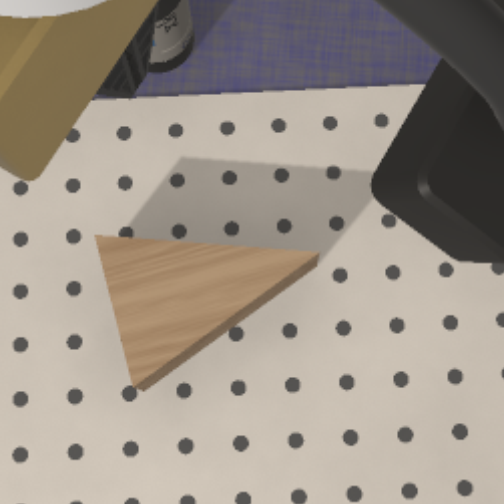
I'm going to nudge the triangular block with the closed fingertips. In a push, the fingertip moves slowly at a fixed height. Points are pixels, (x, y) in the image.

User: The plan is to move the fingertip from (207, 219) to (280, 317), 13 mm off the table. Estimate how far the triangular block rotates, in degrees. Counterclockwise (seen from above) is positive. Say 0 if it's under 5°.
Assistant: -39
